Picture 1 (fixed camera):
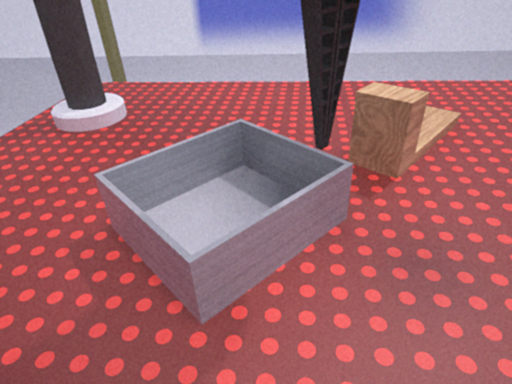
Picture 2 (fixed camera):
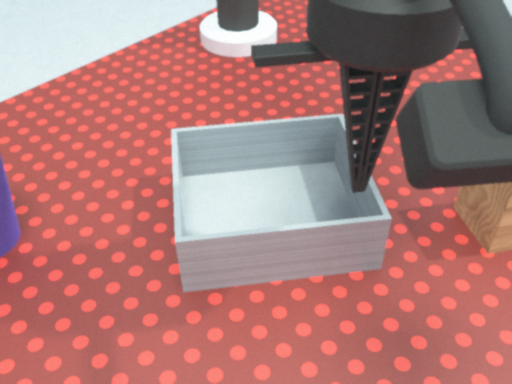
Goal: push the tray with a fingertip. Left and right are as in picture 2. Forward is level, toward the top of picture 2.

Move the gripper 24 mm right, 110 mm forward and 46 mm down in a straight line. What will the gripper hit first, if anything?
The tray
